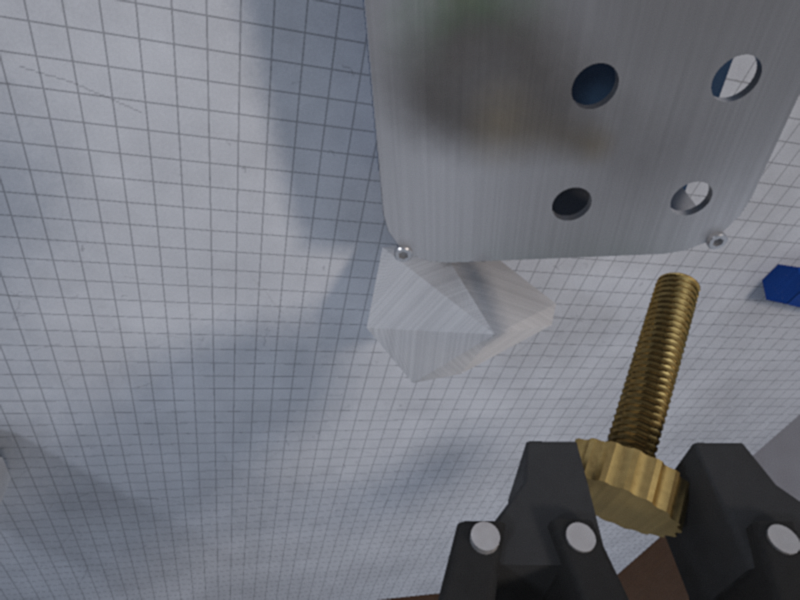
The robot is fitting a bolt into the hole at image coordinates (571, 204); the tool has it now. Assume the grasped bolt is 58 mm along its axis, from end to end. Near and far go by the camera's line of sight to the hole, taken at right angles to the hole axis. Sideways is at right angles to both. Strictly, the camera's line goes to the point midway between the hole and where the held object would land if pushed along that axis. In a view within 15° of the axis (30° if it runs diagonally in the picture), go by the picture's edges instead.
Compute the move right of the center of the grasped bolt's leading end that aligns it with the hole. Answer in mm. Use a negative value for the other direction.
-14.6
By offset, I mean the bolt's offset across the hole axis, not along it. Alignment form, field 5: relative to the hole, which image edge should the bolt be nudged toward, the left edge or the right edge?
Left edge
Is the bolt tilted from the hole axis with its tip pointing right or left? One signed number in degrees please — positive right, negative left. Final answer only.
31.1
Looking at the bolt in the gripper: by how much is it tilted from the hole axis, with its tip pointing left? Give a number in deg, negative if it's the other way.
-31.1
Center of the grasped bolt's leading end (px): (678, 284)
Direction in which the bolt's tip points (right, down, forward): [0.46, -0.77, 0.45]
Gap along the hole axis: 36.2 mm
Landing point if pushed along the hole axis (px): (631, 203)
